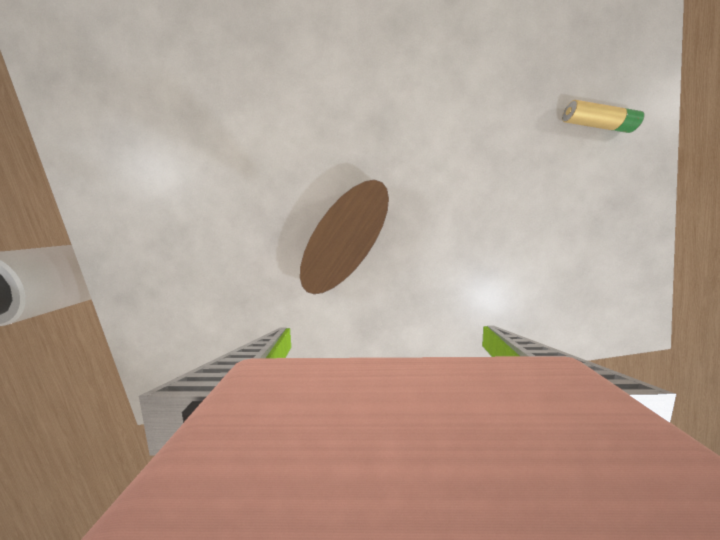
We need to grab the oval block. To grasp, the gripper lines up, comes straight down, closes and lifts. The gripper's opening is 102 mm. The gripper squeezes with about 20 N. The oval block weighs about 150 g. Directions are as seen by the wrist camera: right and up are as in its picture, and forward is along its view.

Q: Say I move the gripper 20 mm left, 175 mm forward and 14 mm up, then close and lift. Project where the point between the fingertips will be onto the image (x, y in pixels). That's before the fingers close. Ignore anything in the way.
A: [354, 288]

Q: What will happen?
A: A finger hits the oval block on the way in.
